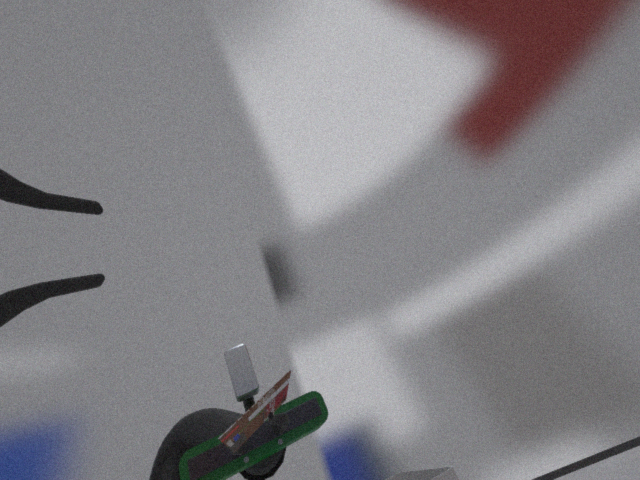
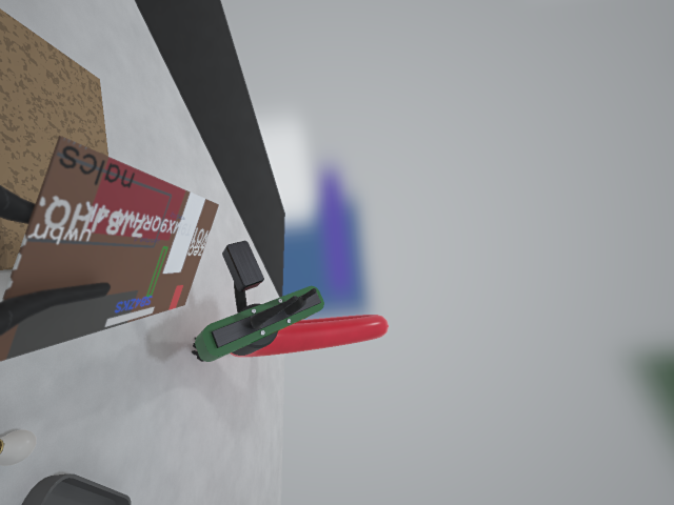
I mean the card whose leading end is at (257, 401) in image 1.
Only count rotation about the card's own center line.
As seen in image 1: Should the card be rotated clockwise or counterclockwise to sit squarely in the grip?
Clockwise
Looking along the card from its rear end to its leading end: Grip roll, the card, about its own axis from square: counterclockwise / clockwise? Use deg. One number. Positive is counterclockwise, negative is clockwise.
-20
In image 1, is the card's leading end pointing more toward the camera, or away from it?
Toward
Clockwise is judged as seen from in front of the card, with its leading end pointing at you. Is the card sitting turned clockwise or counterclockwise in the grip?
Counterclockwise
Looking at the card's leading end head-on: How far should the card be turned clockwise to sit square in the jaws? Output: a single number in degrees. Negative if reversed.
20
